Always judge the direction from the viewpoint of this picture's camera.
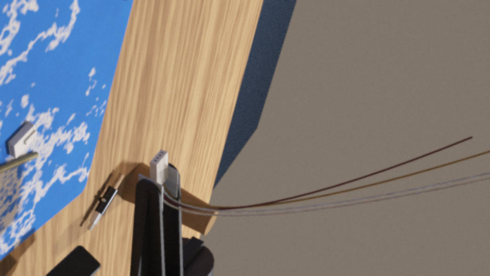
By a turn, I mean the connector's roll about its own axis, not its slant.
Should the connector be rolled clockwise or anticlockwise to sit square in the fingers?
Clockwise
